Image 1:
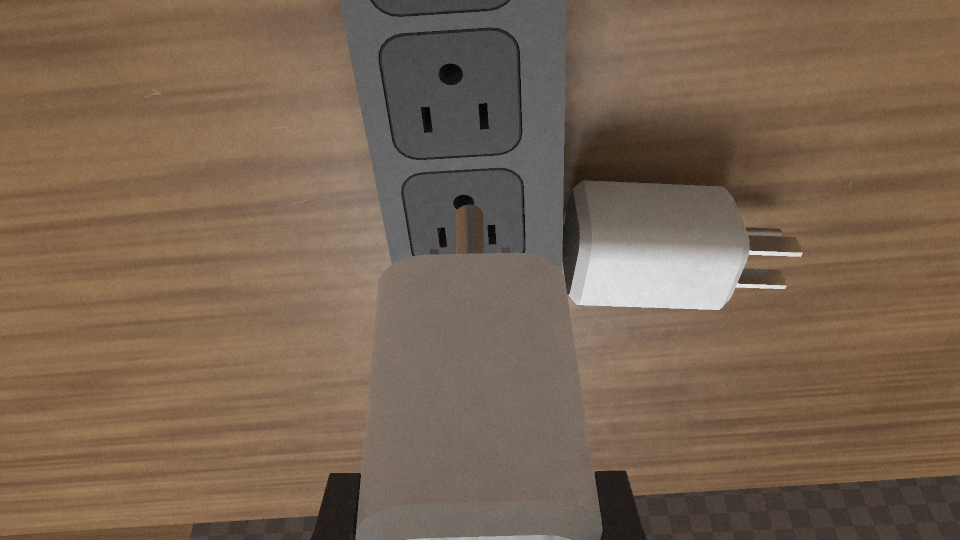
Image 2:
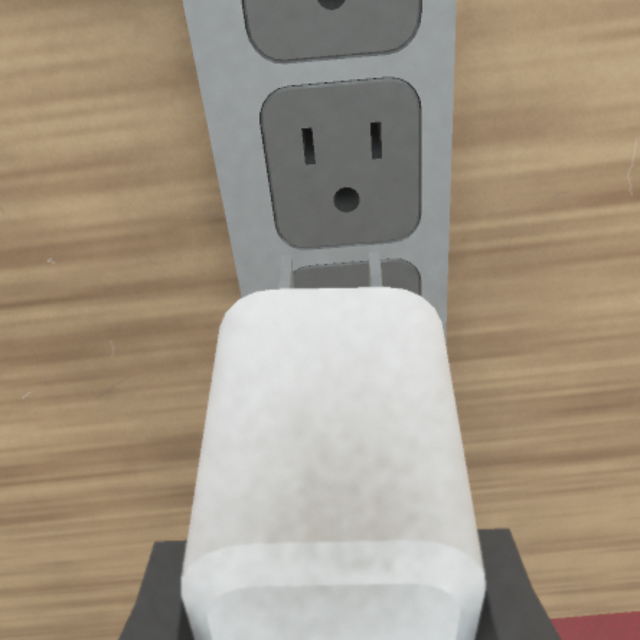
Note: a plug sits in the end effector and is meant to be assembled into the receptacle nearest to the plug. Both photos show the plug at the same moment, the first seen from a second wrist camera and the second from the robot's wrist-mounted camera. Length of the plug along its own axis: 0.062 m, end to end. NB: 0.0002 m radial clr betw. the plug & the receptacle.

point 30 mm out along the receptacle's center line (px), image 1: (451, 184)
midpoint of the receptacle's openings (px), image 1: (453, 98)
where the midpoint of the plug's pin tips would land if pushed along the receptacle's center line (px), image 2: (326, 167)
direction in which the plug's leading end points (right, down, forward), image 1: [-0.03, -0.70, 0.71]
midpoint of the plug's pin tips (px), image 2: (331, 301)
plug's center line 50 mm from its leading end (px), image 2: (334, 560)
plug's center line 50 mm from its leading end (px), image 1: (477, 493)
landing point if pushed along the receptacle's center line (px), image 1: (468, 100)
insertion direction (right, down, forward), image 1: [-0.01, -0.70, 0.71]
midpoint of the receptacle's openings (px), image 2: (344, 170)
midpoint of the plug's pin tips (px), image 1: (469, 238)
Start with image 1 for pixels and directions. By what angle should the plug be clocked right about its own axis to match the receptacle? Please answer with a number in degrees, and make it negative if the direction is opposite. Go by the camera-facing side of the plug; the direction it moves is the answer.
-3
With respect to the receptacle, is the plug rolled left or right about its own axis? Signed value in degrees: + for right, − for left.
3
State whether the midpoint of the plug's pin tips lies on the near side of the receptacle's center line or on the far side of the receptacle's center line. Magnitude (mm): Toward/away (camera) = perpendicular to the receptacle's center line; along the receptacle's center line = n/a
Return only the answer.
far side, 0.6 mm
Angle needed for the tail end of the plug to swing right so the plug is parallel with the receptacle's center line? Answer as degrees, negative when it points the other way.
-1
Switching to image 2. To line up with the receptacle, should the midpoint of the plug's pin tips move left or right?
right
